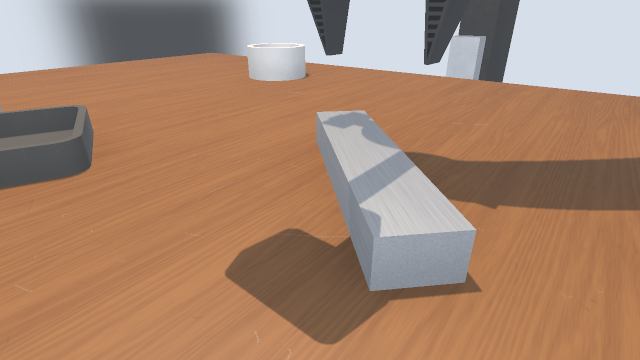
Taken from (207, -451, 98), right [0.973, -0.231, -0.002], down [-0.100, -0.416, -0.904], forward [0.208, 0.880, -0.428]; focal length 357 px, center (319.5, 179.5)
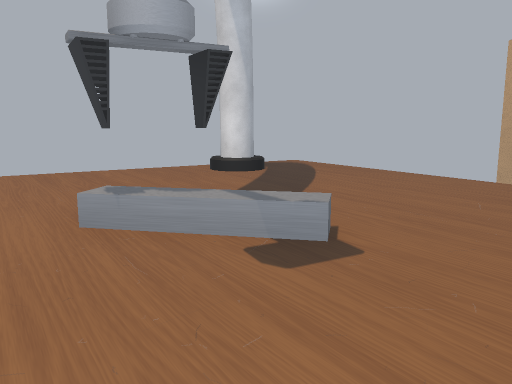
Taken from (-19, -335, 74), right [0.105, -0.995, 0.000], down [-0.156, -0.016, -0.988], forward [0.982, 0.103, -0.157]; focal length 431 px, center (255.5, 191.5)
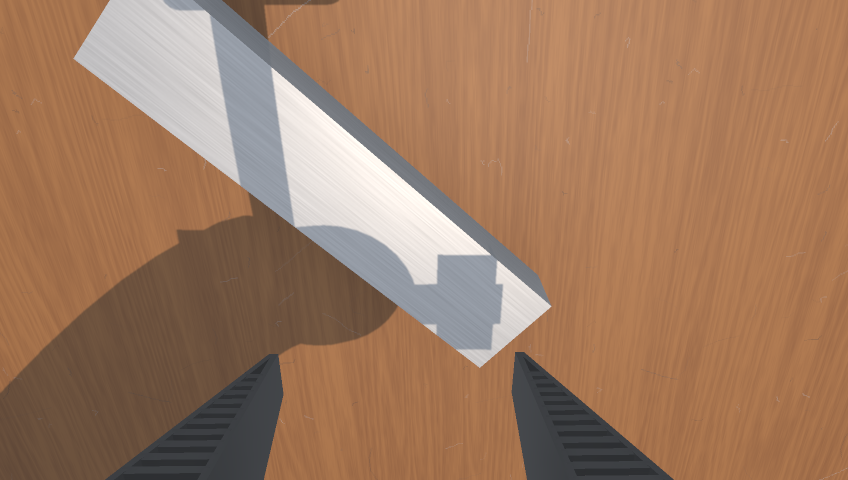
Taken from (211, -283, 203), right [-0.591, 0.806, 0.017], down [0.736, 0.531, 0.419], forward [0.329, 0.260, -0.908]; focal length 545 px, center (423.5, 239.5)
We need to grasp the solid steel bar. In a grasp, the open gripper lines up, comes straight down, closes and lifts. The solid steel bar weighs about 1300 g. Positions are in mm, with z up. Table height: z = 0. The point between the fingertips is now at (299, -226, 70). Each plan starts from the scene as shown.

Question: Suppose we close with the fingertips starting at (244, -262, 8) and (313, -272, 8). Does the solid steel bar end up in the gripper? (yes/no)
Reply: yes

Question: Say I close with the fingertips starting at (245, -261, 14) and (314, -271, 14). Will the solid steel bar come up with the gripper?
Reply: Yes

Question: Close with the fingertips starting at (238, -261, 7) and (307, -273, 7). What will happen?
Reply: It's held firmly, and lifts cleanly.

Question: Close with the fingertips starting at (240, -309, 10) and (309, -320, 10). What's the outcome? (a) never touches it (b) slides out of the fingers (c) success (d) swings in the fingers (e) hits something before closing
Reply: d

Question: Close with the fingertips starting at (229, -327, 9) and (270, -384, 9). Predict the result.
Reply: It slips out as the fingers close.

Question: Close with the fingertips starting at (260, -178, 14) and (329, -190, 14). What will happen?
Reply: It swings in the fingers, since they grip too far from its center of mass.
